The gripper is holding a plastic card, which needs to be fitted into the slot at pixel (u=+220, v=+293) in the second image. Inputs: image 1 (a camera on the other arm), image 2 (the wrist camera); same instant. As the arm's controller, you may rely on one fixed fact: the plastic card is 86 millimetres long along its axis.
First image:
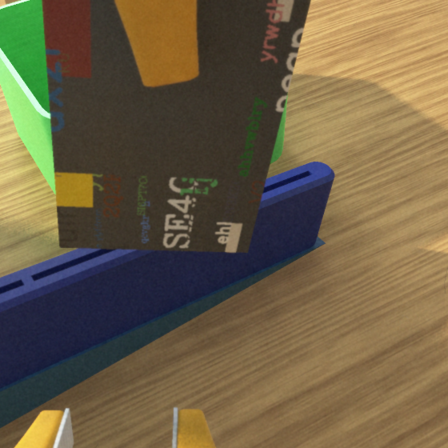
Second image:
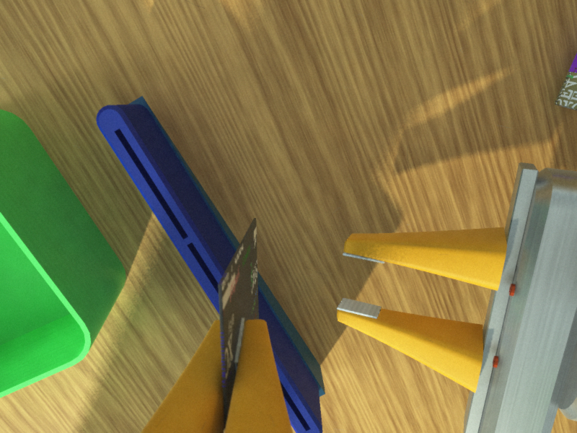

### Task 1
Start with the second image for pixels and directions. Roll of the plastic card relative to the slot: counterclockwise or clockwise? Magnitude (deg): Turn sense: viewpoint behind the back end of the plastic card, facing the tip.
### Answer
Clockwise, 28 deg

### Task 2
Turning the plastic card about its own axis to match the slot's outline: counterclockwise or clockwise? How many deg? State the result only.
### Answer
Counterclockwise, 28 deg

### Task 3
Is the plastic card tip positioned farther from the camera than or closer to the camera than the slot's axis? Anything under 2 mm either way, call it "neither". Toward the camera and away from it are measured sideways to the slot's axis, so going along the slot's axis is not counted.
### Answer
Closer

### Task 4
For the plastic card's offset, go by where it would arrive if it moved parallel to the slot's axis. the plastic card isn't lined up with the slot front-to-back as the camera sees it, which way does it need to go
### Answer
back, away from the camera

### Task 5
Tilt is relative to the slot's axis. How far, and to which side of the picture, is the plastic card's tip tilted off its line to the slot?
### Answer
2° to the right

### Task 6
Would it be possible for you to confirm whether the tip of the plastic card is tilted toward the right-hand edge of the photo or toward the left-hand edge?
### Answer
It is tilted toward the right-hand edge.

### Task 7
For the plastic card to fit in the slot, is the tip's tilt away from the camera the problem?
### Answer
Yes

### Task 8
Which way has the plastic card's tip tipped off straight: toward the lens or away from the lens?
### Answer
Away from the lens, by 3°.
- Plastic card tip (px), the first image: (155, 249)
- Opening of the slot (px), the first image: (113, 247)
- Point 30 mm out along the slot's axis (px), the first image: (107, 171)
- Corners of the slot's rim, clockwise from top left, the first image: (30, 275), (182, 218), (186, 222), (34, 281)
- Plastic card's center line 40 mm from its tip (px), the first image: (167, 122)
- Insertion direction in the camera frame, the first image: [-0.04, 0.69, 0.73]
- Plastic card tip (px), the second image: (256, 279)
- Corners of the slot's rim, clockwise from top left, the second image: (186, 245), (192, 242), (253, 338), (248, 340)
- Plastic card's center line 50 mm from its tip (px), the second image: (242, 327)
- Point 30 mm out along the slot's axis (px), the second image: (210, 322)
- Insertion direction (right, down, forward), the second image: [-0.01, -0.25, 0.97]
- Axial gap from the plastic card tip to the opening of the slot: 16 mm
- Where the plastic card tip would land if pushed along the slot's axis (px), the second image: (259, 266)
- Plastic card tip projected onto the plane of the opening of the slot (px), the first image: (155, 287)

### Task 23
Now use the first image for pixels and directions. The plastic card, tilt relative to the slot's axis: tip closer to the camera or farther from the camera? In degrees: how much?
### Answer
Closer, 1 deg

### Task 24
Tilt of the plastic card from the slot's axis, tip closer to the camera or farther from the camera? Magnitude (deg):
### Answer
Closer, 1 deg
